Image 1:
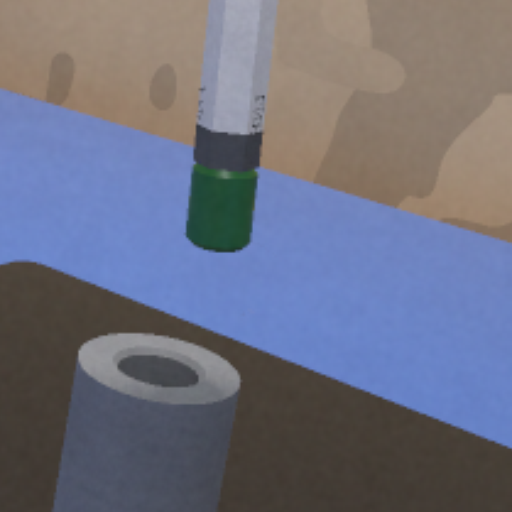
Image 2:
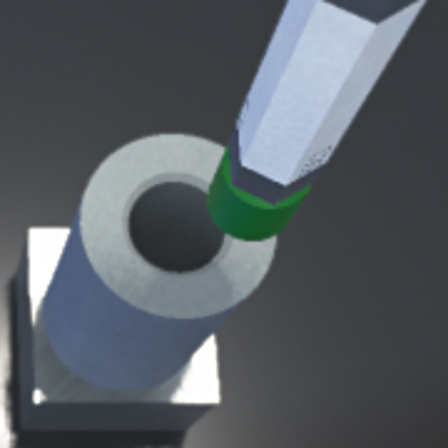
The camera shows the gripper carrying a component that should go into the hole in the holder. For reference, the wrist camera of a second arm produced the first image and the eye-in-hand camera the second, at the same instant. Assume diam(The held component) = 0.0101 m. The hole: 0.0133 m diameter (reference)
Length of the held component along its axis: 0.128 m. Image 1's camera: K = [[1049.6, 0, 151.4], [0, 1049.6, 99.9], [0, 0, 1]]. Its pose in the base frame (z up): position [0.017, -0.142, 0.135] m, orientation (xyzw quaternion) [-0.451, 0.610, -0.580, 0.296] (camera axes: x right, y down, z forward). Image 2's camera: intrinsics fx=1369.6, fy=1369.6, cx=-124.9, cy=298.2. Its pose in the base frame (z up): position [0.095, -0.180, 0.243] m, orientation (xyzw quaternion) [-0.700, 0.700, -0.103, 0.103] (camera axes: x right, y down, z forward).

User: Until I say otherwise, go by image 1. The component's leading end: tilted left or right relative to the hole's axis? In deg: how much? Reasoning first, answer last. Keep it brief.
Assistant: Leading end at (217, 243)
30 mm back along its center line: (237, 52)
If it were straight, that would be at (251, 53)
The difference has a component of 13.7 px left
At about 6.67 px/mm, that's 13.7 / 6.67 = 2.1 mm
Its back end leans asin(2.1 / 30) = 4° that way, so its leading end points right
Answer: 4° right
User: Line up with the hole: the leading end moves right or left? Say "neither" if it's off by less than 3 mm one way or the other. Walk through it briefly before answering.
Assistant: Leading end at (217, 243), hole at (159, 366)
Gap along the axis ≈ 22.7 mm
Pushed straight in, it lands at (192, 381)
Its miss has a component of 35.4 px right
Scale that way ≈ 6.27 px/mm
Offset = 35.4 / 6.27 = 5.6 mm
Answer: left
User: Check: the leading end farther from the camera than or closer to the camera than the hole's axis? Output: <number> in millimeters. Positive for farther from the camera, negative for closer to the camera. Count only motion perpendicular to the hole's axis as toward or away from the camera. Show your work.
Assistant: Image 1: leading end at (217, 243), hole at (159, 366)
Image 2: leading end at (248, 204), hole at (178, 224)
Let g be the gap along the axis, d the offset away from image 1's camera, and s the offset to the right in image 1
s ≈ 5.6 mm
In image 1 it looks 19.7 mm out along the axis: 0.92 g + 0.38 d - 0.01 s = 19.7
In image 2 it looks 6.3 mm out along the axis: 0.39 g + 0.92 d + 0.04 s = 6.3
Solving: g = 22.7 mm, d = -3.0 mm
Answer: -3.0
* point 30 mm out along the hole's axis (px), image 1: (190, 187)
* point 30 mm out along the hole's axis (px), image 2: (233, 136)
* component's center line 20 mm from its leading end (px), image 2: (284, 135)
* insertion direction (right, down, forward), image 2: [0.00, 0.29, 0.96]
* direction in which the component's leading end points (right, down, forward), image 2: [0.07, 0.30, 0.95]
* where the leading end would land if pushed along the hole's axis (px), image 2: (204, 263)
